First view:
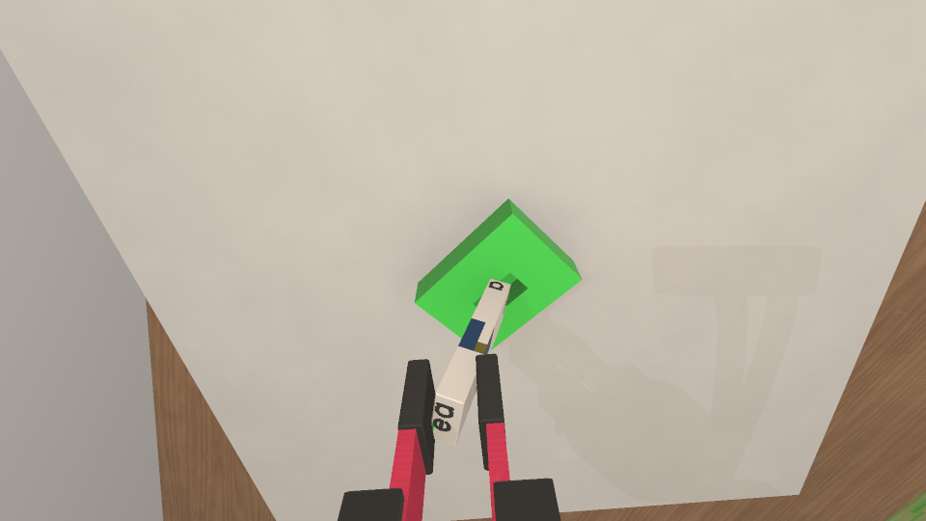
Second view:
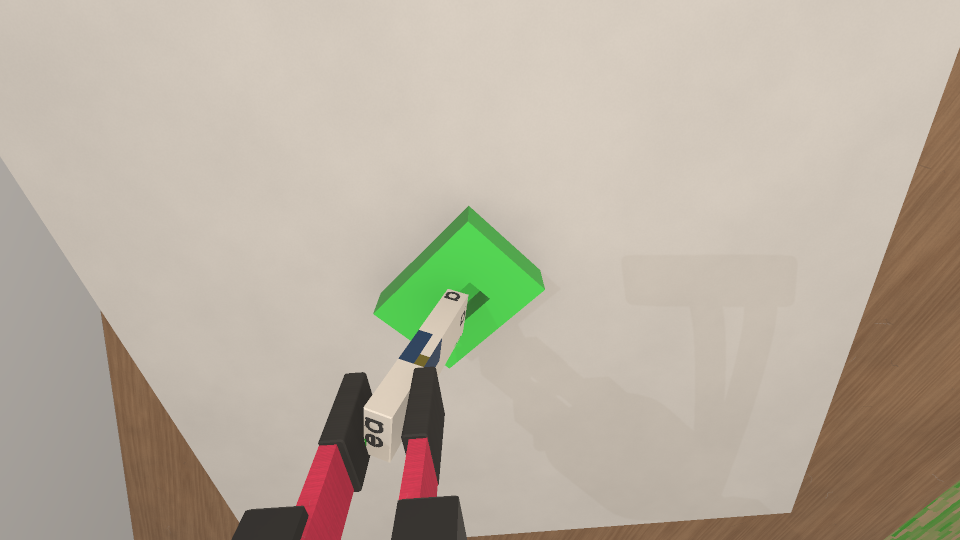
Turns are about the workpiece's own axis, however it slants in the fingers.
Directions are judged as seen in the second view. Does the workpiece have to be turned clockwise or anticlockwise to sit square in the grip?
anticlockwise
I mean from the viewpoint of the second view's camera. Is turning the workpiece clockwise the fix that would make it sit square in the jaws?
no
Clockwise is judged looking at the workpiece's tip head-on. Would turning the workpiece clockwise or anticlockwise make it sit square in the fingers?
clockwise
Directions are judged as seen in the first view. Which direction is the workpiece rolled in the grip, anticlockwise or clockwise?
clockwise
